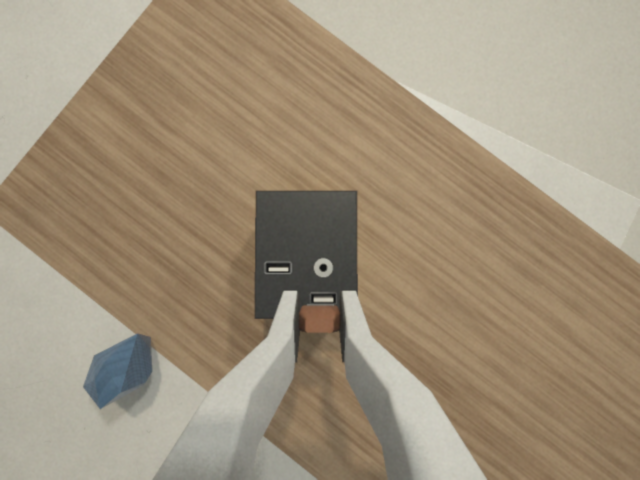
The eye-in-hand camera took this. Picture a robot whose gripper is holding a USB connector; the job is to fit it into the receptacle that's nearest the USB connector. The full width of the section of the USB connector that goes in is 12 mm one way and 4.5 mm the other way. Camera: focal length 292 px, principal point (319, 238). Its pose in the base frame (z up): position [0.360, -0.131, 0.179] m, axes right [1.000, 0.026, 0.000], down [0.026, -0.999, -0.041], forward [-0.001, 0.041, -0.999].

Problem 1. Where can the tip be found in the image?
(320, 308)
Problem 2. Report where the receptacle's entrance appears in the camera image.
(323, 298)
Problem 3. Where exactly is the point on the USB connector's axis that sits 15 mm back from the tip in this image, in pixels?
(319, 316)
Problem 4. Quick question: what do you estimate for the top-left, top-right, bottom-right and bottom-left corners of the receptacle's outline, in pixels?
(310, 293), (335, 293), (335, 303), (310, 303)
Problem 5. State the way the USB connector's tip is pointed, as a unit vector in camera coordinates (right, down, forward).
[0.01, 0.04, 1.00]
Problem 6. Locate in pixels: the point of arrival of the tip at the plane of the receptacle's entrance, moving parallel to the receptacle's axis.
(320, 303)
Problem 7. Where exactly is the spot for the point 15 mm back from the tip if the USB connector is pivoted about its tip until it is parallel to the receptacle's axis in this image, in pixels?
(320, 316)
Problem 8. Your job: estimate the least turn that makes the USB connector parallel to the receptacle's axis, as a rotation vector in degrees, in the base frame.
[0, 1, 0]
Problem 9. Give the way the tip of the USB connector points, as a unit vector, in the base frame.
[0.01, 0.00, -1.00]
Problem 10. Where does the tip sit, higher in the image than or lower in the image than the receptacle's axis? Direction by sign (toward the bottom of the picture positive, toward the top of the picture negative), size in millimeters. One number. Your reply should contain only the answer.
2.4
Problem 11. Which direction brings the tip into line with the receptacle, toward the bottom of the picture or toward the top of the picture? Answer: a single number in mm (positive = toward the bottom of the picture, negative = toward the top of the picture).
-2.4
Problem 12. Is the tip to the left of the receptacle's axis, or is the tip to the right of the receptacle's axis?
left
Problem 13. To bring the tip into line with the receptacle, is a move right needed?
yes
